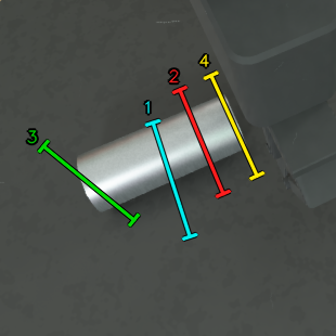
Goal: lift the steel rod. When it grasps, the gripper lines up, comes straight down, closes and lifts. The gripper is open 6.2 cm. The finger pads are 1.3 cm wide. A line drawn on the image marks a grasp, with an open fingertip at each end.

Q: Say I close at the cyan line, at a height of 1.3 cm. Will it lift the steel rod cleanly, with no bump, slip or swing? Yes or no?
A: Yes
